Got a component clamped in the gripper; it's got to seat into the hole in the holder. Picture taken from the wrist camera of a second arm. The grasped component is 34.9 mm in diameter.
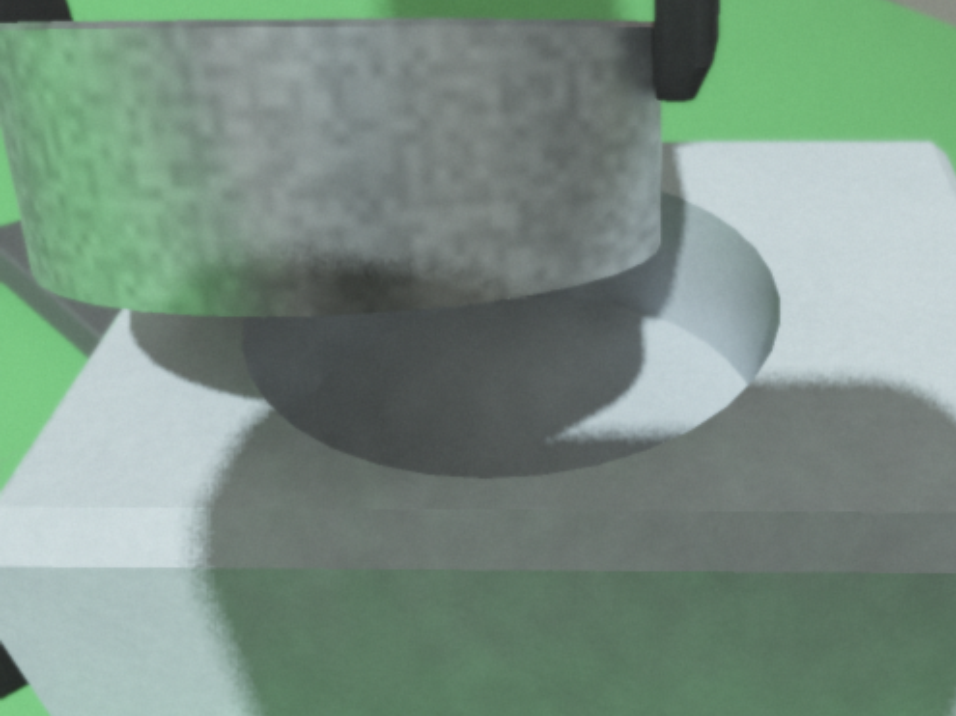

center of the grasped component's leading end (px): (365, 242)
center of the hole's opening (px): (514, 296)
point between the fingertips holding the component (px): (349, 83)
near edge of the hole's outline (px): (555, 473)
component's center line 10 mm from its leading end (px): (348, 62)
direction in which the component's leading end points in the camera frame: [0.01, 0.93, 0.36]
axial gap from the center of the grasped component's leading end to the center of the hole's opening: 7.2 mm
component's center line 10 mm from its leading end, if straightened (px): (332, 76)
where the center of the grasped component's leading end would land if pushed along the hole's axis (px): (385, 342)
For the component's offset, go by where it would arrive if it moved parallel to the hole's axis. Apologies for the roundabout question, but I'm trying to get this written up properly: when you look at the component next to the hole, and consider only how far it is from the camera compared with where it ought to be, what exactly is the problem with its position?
It's too close to the camera
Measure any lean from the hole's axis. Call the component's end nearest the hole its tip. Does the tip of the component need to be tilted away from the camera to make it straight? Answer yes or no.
yes
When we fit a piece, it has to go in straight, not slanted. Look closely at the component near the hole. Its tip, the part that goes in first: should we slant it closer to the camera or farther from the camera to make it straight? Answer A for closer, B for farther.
B
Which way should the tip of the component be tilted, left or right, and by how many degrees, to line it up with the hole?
Right, 4 degrees
